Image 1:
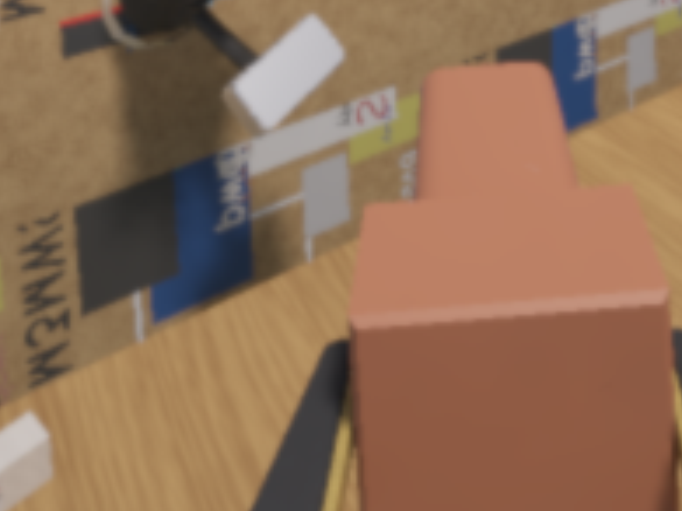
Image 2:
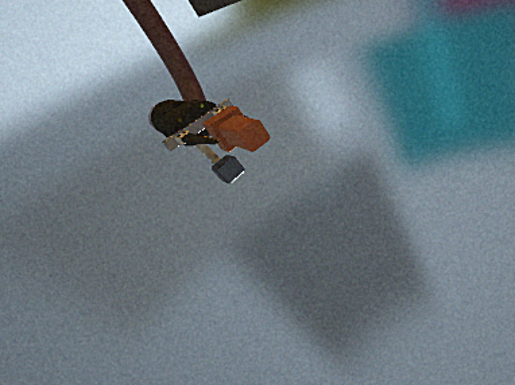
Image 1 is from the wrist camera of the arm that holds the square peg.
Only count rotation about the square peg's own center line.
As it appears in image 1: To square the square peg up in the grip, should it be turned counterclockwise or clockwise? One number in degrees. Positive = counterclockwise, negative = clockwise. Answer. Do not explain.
-1
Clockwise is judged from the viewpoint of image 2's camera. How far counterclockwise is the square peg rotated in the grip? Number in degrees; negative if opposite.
-1
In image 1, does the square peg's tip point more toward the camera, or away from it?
away
